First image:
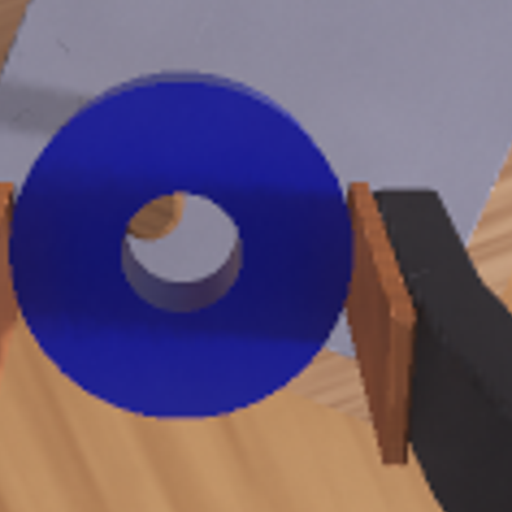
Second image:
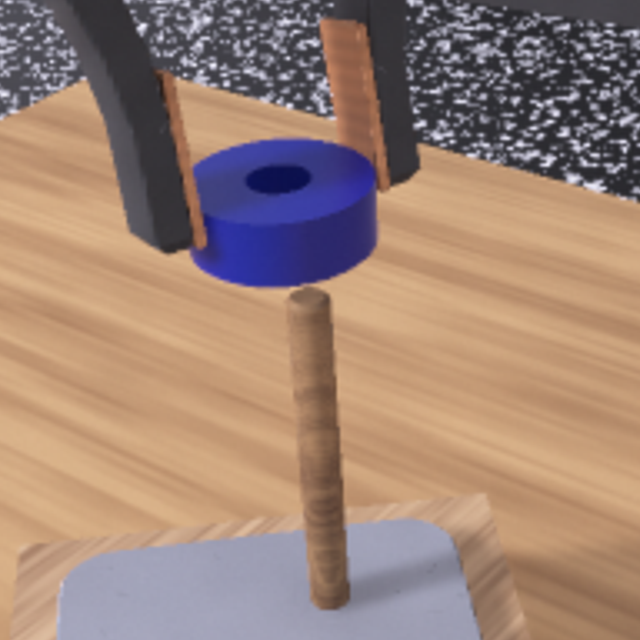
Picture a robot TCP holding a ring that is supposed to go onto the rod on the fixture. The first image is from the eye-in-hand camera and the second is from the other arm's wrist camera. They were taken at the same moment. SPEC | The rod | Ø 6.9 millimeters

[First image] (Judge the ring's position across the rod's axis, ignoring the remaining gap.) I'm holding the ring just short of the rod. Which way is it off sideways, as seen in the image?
Right.
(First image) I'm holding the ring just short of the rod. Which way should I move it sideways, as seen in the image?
Left.
